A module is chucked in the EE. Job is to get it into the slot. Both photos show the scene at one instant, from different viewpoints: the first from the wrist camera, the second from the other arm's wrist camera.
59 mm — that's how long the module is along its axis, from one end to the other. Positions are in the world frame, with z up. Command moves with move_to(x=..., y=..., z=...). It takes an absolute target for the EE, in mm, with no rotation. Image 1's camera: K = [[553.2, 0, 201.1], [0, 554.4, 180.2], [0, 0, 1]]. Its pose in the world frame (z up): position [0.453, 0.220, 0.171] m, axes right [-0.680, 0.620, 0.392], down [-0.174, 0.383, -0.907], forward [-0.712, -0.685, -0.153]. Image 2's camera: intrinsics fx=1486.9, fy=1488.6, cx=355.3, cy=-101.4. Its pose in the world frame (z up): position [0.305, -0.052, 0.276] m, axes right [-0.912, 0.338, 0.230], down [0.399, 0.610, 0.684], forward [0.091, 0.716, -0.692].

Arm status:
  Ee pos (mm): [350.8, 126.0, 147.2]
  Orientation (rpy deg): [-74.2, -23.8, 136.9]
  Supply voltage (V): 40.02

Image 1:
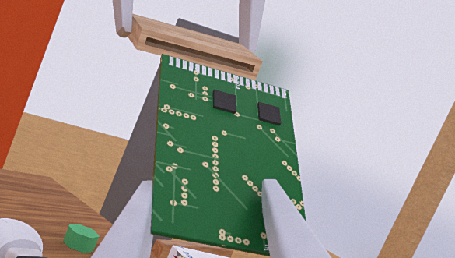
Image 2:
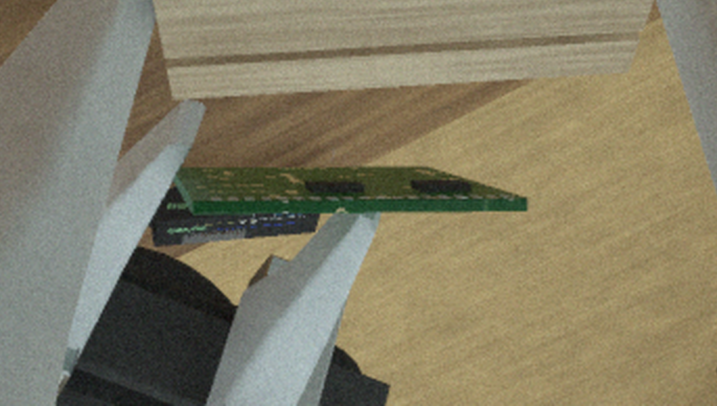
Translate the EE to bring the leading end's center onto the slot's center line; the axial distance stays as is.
move_to(x=346.9, y=126.7, z=144.5)
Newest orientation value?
[-74.2, -23.8, 136.9]
